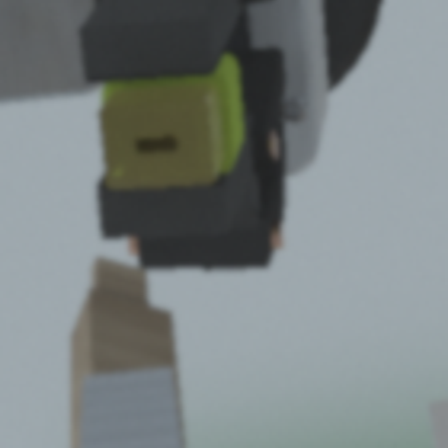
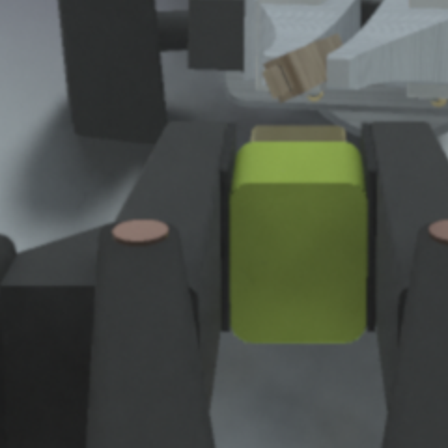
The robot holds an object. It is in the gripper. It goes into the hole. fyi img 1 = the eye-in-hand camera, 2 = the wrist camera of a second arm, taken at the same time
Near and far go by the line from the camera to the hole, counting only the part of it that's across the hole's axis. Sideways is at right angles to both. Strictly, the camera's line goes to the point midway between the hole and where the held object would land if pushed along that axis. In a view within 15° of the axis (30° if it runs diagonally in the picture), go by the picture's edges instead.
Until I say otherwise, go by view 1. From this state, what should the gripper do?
Tilt the object's tail end 14° left and 5° towards the camera, pivoting on its leading end. Twist it 26° counterclockwise, as seen from its tail end. Move the object 0.29 cm left and 0.74 cm away from the camera. Then slide it straight in.
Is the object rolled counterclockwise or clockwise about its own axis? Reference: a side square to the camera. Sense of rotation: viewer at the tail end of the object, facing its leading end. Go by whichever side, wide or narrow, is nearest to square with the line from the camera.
Clockwise
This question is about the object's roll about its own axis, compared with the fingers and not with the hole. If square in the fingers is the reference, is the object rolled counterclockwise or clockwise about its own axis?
Clockwise
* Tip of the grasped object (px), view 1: [119, 270]
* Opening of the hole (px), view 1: [156, 145]
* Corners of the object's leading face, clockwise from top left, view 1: [95, 254], [148, 269], [142, 286], [89, 270]
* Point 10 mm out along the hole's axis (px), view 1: [145, 164]
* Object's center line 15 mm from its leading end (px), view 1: [123, 354]
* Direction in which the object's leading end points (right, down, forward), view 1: [-0.01, -0.43, 0.90]
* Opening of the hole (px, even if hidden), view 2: [298, 183]
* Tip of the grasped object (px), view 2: [271, 83]
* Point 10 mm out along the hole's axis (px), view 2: [298, 157]
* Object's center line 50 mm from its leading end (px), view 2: [325, 58]
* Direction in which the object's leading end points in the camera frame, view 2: [-0.21, 0.01, -0.98]
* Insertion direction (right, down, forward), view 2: [0.00, 0.17, -0.99]
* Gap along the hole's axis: 6.84 cm
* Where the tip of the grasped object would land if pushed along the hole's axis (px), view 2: [260, 233]
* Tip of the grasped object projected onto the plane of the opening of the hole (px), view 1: [201, 107]
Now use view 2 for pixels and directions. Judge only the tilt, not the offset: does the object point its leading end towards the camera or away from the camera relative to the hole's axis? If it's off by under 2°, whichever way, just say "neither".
Towards
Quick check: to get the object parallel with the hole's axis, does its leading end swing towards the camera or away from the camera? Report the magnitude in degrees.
Away, 9°
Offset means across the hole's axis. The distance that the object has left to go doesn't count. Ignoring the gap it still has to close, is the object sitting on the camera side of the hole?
No
